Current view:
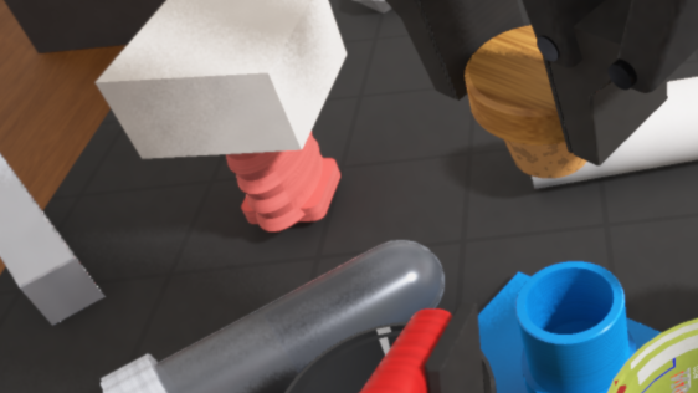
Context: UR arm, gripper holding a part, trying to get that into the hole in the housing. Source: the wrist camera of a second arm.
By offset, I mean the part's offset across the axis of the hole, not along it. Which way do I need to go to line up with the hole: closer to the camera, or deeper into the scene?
Closer to the camera.
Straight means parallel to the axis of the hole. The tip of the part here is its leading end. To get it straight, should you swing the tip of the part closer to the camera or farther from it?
closer
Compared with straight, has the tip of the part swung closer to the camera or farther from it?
farther
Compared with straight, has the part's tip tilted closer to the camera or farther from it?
Farther from the camera.
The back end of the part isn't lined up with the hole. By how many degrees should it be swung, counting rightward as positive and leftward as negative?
-2°
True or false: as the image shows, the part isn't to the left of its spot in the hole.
True
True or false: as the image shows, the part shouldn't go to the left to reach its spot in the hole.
False
